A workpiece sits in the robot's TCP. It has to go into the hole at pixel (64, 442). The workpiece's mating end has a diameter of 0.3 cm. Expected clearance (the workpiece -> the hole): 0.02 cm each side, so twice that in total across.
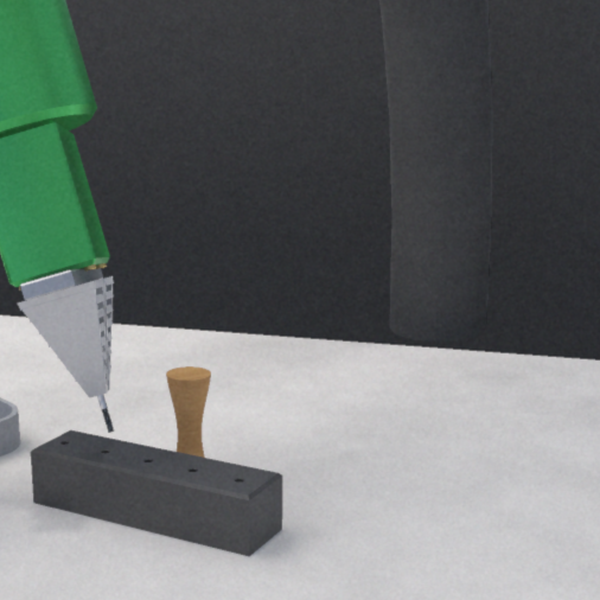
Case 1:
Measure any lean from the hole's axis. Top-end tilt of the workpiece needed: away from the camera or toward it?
The top end needs tilting 13° toward the camera.
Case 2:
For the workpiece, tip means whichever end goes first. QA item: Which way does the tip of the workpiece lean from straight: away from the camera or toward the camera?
The tip leans 13° toward the camera.
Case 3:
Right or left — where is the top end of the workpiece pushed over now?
It is pushed over to the left.
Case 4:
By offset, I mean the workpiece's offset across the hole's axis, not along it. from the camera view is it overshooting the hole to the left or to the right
to the right
